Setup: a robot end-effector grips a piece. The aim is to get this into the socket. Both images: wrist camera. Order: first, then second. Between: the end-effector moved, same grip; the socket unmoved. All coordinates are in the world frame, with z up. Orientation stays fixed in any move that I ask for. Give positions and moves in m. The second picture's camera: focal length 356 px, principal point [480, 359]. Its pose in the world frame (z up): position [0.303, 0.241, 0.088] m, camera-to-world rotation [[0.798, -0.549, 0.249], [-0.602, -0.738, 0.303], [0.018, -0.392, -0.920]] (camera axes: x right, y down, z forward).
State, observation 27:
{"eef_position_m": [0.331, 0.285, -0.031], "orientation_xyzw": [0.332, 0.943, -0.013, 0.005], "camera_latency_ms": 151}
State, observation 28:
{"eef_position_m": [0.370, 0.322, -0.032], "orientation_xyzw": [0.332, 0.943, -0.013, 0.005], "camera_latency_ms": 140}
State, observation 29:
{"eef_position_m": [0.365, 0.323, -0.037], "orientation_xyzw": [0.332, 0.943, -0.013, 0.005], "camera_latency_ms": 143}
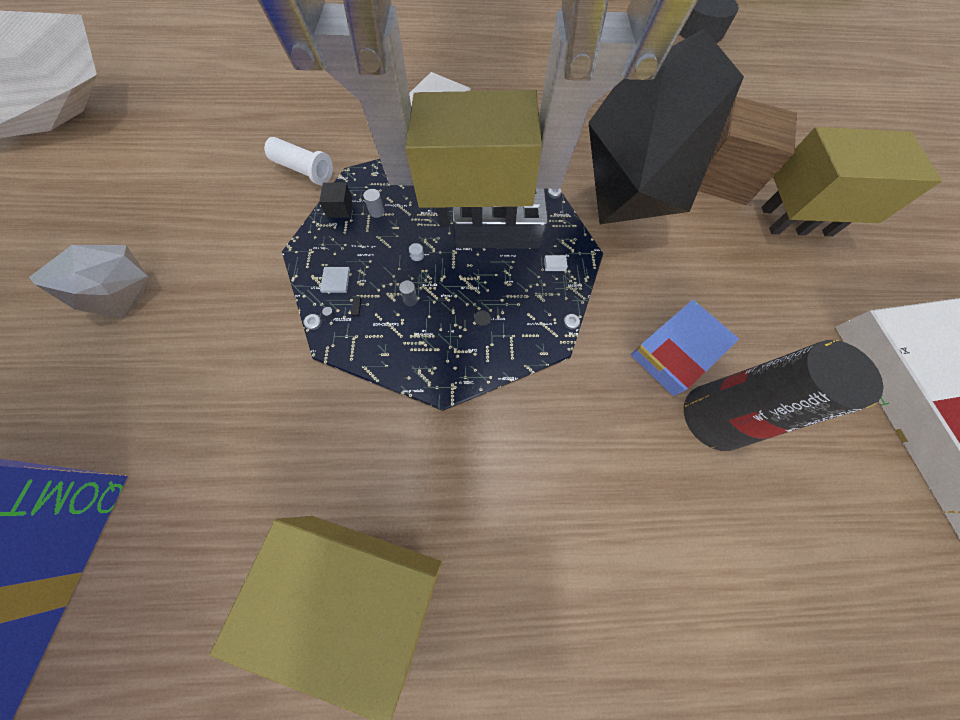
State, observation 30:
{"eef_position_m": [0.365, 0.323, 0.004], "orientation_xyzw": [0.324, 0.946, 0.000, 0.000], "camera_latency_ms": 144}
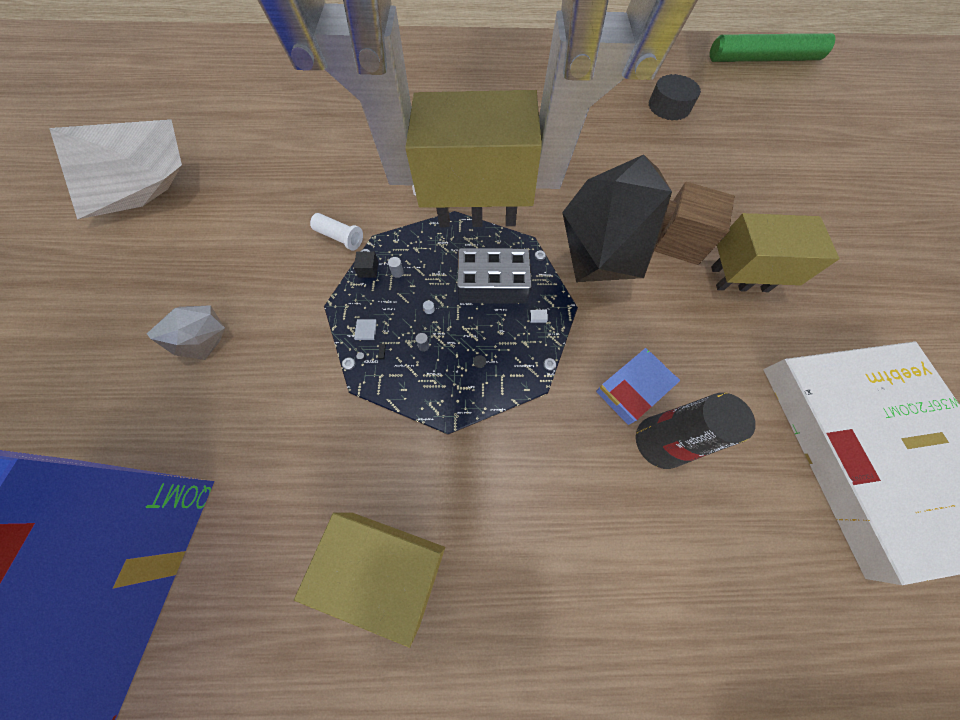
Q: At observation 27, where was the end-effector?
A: [0.331, 0.285, -0.031]

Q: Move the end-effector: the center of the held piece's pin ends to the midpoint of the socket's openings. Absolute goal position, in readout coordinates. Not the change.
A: [0.376, 0.324, -0.039]
